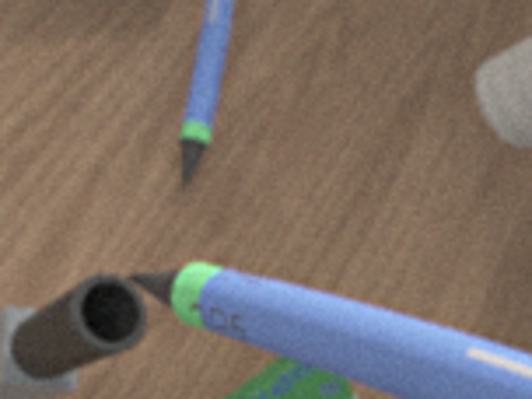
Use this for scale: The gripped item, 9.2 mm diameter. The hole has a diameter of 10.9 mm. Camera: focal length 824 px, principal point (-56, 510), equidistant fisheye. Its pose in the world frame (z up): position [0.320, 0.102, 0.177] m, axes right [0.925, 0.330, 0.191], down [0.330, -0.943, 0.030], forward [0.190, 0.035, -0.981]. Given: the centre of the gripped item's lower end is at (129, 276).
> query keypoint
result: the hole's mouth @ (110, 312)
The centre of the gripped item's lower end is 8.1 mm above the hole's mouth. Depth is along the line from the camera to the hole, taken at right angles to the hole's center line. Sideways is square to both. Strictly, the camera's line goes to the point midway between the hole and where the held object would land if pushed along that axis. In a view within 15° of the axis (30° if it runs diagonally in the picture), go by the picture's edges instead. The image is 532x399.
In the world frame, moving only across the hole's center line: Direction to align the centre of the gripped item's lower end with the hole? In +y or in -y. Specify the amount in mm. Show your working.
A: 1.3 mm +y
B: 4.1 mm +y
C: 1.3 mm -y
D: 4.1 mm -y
Move down in the image ≈ 3.7 mm, along [0.77, -0.64, 0.00]
Move away from the camera ≈ -2.2 mm, along [0.64, 0.77, 0.00]
y: 3.7 × -0.64 + -2.2 × 0.77 = -4.1 mm
So: D
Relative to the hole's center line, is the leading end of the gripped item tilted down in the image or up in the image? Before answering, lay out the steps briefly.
Leading end at (129, 276)
50 mm back along its center line: (376, 348)
If it were straight, that would be at (307, 175)
The difference has a component of 189.2 px down in the image
At about 8.88 px/mm, that's 189.2 / 8.88 = 21.3 mm
Its back end leans asin(21.3 / 50) = 25° that way, so its leading end points up in the image
So: up
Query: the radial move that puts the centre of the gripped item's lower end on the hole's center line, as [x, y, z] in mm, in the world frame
[1.4, -4.0, 0.0]
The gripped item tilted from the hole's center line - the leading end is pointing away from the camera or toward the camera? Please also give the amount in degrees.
toward, 2°
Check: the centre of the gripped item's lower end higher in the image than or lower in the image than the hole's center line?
higher
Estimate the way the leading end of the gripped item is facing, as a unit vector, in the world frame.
[-0.35, 0.25, -0.90]
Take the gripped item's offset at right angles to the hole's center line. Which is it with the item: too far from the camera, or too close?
Too far from the camera, 2.2 mm.
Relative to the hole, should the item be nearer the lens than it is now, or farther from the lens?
Nearer
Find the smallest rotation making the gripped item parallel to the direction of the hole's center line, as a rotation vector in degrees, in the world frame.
[-15, -21, 0]
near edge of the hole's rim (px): (85, 326)
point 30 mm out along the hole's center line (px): (193, 270)
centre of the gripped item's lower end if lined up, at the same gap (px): (129, 302)
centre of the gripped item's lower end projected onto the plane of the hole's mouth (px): (110, 287)
